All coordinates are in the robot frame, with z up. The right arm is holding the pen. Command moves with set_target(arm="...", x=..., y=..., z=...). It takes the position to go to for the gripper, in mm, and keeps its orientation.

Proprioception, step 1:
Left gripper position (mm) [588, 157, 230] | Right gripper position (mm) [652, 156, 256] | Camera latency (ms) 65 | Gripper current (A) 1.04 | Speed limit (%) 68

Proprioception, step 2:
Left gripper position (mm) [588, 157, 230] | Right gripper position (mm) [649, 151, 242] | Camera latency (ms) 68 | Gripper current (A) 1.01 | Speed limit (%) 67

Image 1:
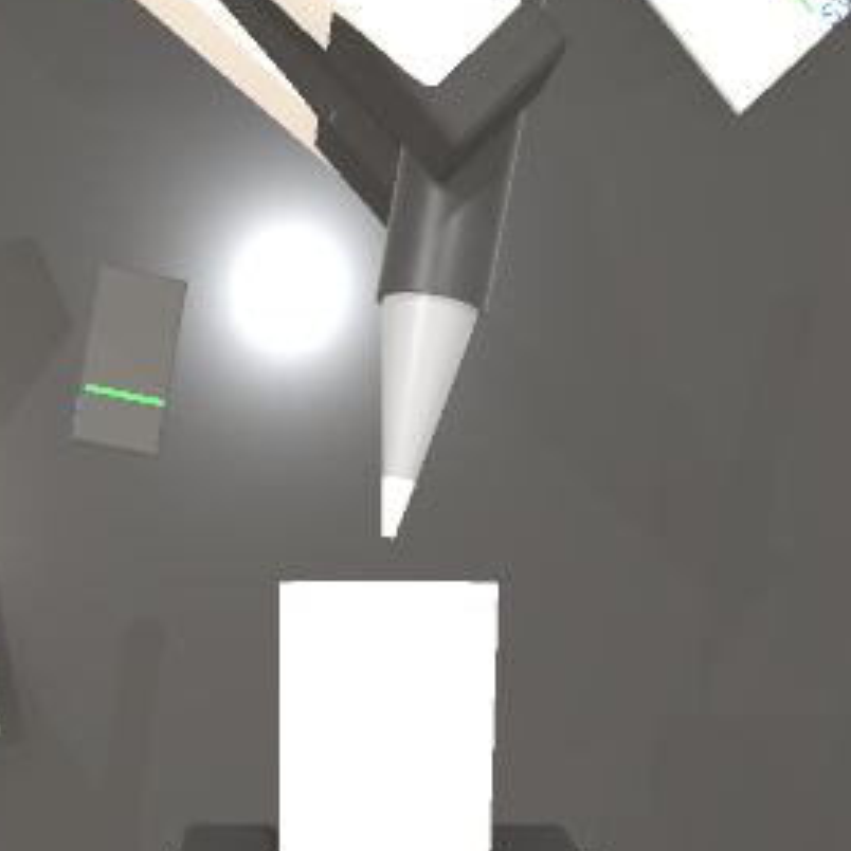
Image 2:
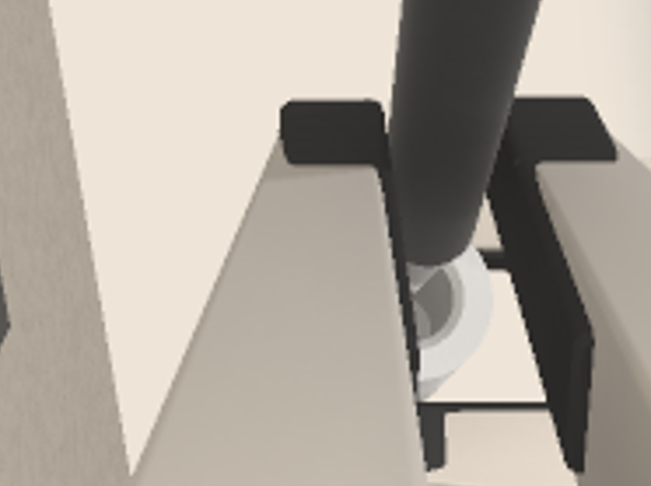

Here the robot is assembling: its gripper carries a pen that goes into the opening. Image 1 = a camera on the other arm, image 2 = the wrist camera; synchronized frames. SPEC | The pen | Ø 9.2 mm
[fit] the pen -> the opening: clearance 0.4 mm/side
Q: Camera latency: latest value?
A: 68 ms
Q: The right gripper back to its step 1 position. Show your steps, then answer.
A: Now at [649, 151, 242]
Move by [3, 5, 14]
x: 649 + 3 = 652
y: 151 + 5 = 156
z: 242 + 14 = 256
Final answer: set_target(arm="right", x=652, y=156, z=256)
